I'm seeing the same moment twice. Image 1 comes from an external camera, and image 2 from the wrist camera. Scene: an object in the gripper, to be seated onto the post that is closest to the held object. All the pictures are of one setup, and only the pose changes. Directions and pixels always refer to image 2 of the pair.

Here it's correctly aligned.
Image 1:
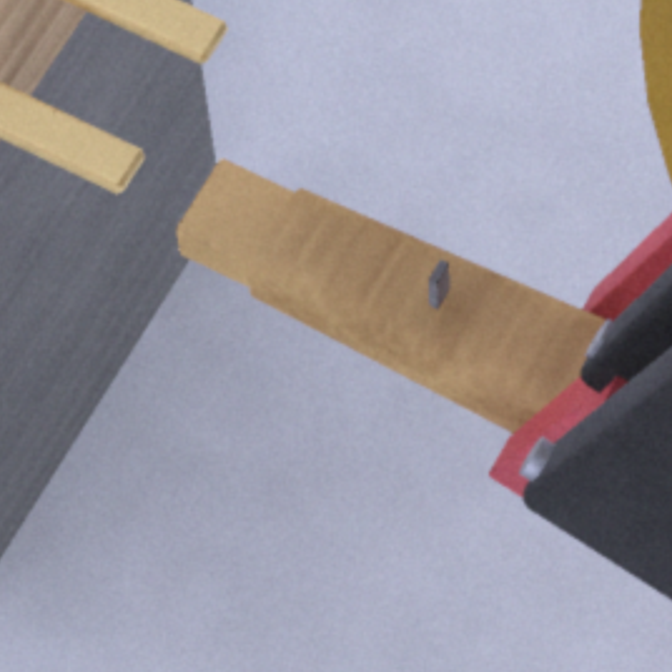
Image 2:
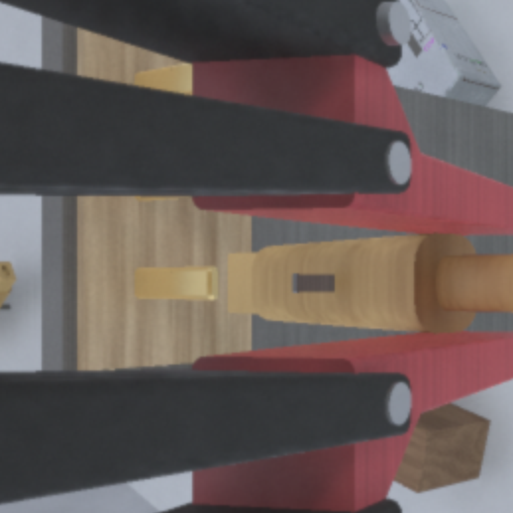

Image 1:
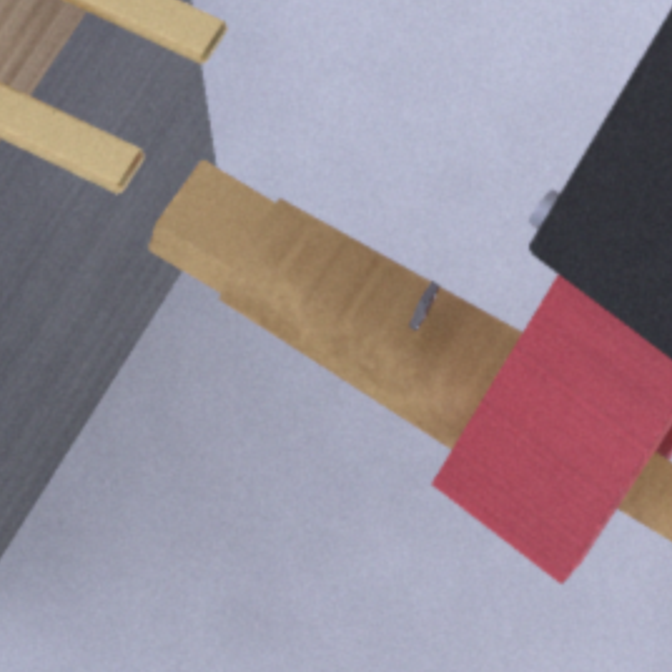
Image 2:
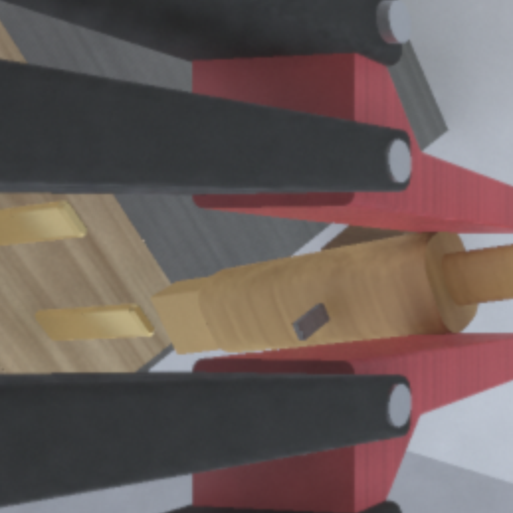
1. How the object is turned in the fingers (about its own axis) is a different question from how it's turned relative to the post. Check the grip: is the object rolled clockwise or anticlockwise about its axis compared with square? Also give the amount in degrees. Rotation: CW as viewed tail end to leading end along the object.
anticlockwise, 24°
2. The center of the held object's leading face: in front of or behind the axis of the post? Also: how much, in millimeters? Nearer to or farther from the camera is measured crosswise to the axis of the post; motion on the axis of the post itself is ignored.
behind, 1.4 mm
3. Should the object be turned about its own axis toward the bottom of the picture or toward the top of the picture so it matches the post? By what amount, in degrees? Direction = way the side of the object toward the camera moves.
down, 8°
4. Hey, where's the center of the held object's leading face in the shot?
x=176, y=318
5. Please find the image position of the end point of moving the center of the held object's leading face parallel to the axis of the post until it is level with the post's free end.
x=152, y=319

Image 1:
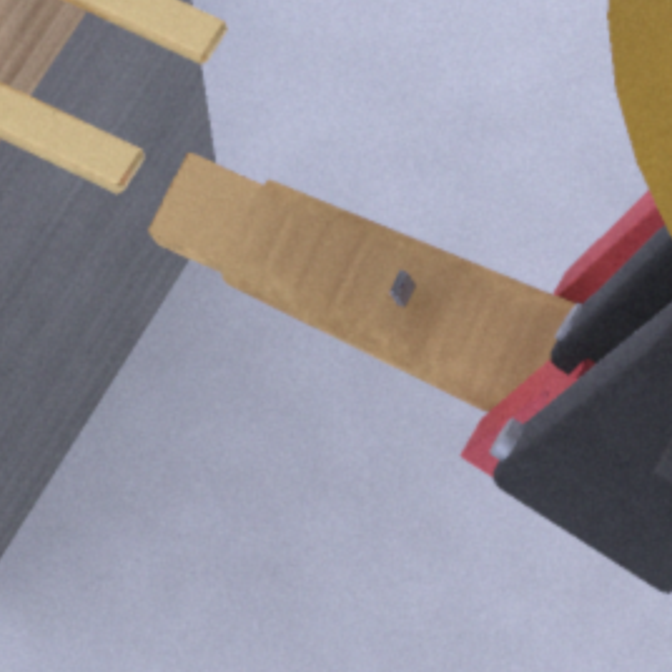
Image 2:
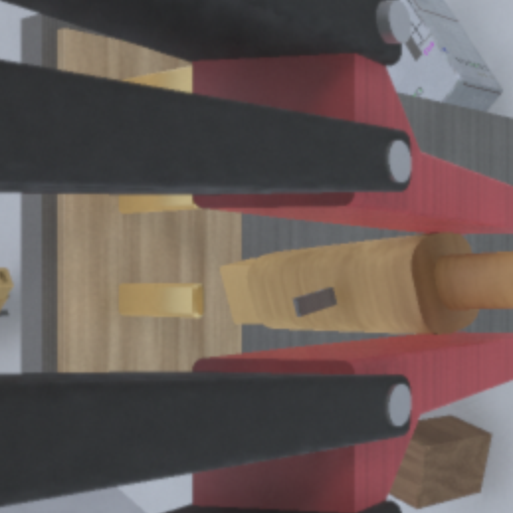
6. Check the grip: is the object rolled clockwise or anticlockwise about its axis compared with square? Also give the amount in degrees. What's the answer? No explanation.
anticlockwise, 14°
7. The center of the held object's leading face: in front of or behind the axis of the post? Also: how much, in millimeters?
behind, 5.6 mm
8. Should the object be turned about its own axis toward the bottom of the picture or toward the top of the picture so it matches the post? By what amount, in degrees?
up, 14°
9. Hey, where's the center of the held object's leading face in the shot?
x=242, y=291
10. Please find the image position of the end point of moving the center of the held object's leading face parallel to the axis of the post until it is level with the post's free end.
x=229, y=291
